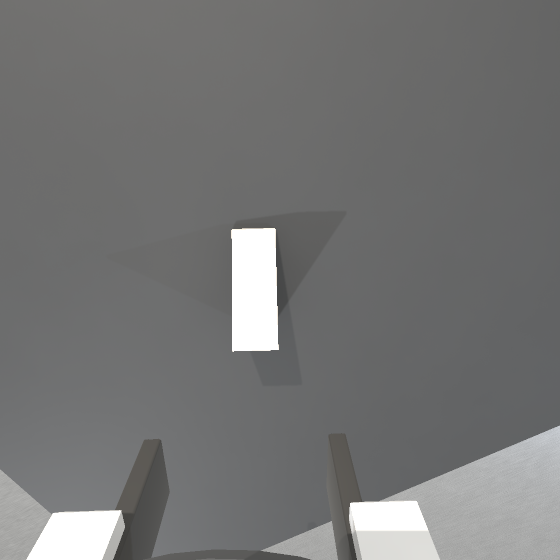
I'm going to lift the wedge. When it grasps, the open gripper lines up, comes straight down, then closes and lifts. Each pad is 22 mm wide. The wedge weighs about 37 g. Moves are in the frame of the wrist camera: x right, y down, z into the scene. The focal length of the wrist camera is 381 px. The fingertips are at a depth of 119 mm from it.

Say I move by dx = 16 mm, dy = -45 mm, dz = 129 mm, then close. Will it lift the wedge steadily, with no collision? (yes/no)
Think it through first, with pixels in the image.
Open fingertips: [249, 298] and [326, 296]
Their height above the table: 12 mm
Way in: a finger hits the wedge at [246, 330].
Answer: no

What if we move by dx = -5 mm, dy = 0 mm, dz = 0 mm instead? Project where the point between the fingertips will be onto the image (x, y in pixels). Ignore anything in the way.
[231, 461]

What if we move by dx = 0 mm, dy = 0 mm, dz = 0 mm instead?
[246, 463]

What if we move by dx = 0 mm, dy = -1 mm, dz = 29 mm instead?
[253, 424]
